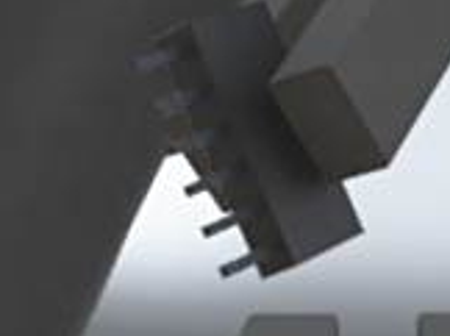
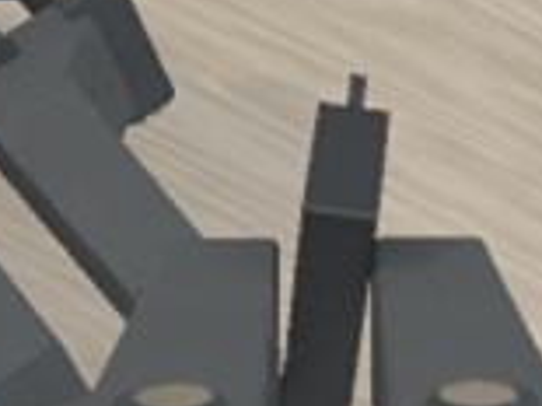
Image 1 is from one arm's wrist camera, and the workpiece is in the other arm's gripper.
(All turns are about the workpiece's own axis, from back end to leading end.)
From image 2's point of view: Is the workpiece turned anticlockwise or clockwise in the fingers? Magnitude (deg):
6 degrees clockwise
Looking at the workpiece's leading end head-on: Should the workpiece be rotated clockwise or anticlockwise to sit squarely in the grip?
Clockwise
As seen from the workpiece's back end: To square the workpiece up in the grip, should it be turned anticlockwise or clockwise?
Anticlockwise
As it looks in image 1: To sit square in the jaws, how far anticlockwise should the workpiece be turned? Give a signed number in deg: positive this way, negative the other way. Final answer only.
-6
